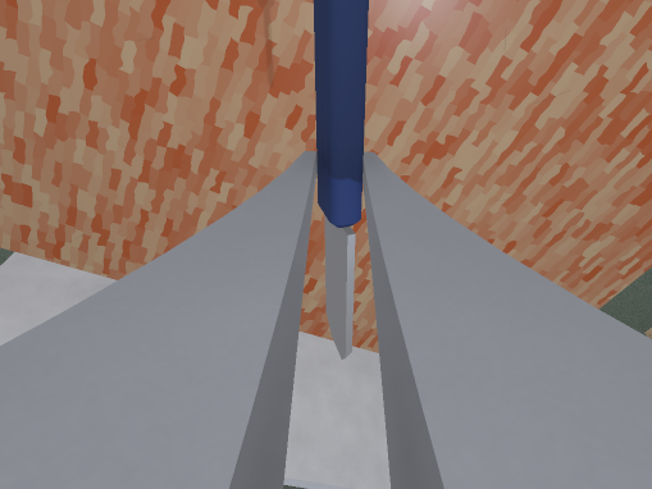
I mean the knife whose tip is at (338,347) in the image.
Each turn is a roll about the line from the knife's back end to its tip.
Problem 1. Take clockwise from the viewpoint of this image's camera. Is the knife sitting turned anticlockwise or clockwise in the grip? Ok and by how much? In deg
19° anticlockwise
